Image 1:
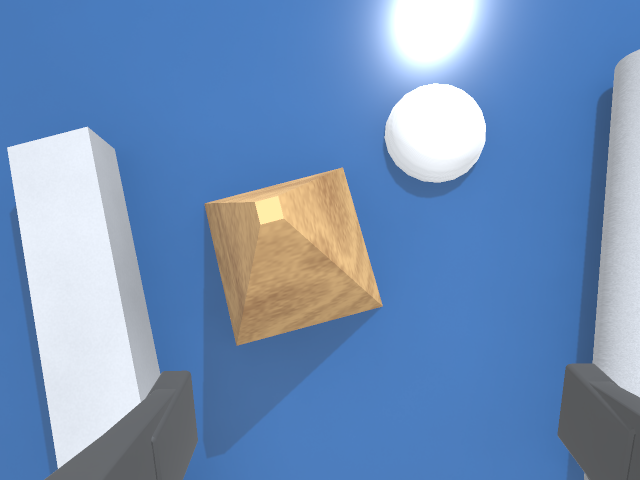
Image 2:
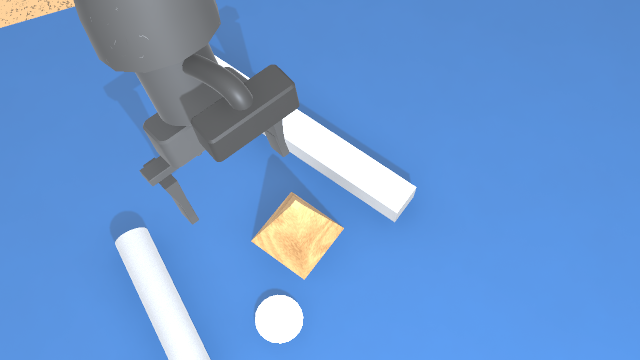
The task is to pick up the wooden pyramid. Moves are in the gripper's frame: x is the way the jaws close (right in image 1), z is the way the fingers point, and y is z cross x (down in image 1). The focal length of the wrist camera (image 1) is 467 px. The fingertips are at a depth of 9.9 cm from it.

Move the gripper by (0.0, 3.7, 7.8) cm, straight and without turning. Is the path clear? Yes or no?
No

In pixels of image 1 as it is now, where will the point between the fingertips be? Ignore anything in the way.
(354, 367)

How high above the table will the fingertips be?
-2.3 cm

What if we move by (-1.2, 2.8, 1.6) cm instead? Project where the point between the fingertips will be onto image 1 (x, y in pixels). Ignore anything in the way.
(321, 461)

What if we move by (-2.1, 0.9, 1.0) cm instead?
(281, 415)

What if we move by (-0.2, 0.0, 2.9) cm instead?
(357, 339)

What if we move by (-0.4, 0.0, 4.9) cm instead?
(345, 311)

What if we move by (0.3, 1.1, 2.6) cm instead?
(378, 383)

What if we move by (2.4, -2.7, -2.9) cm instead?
(577, 348)
